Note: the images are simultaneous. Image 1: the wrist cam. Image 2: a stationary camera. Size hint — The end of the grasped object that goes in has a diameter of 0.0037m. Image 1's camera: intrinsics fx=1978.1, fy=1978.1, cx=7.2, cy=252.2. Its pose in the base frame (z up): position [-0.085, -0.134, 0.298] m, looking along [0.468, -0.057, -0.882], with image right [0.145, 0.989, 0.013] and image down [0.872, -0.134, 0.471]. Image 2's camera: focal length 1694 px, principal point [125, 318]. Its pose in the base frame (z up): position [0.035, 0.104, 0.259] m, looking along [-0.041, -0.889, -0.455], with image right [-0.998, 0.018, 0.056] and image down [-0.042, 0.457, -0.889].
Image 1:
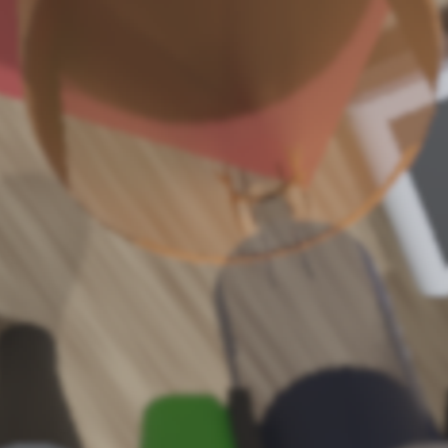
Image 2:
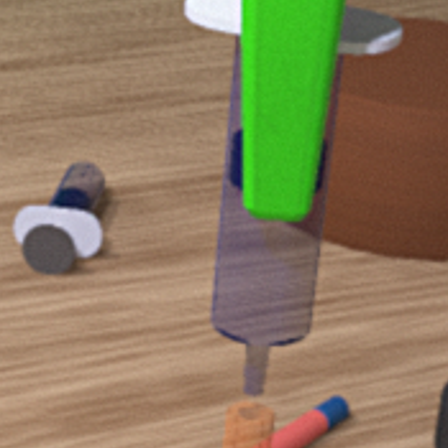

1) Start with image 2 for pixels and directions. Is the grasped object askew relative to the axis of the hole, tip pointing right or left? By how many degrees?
0°
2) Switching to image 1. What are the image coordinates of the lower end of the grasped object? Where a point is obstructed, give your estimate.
[277, 232]
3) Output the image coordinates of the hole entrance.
[272, 214]
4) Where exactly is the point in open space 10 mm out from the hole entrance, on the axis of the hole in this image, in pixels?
[287, 263]
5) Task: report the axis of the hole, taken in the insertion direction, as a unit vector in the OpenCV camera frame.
[-0.01, -0.47, 0.88]
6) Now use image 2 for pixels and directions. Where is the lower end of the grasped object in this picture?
[253, 391]
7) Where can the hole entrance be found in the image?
[250, 413]
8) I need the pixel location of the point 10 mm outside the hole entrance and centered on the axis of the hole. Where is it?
[256, 356]
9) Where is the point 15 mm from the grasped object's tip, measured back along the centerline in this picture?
[262, 304]
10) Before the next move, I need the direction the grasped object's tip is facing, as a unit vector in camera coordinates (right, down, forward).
[-0.06, 0.89, 0.46]
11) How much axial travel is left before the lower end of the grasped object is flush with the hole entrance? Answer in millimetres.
4 mm
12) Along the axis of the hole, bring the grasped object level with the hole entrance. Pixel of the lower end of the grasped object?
[251, 413]
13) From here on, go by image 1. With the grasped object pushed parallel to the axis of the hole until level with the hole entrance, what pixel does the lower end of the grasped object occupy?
[272, 214]
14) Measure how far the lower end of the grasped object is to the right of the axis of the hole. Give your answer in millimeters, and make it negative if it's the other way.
0
